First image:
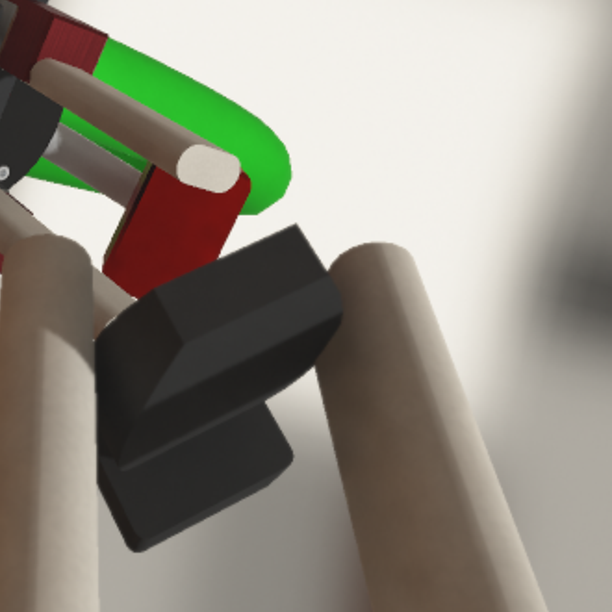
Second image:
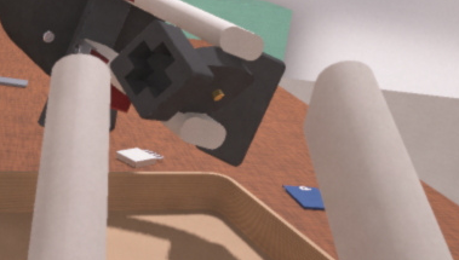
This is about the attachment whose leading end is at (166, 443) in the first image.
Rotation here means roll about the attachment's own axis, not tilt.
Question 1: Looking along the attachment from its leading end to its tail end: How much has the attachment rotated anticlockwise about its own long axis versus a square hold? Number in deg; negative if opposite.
-27

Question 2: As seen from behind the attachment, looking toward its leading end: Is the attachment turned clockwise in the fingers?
No

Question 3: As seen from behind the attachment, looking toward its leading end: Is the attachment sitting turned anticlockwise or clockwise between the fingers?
Anticlockwise

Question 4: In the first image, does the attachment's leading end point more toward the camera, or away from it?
Away

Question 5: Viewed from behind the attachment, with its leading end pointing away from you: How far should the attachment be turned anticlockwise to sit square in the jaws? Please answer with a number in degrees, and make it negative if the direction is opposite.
-27
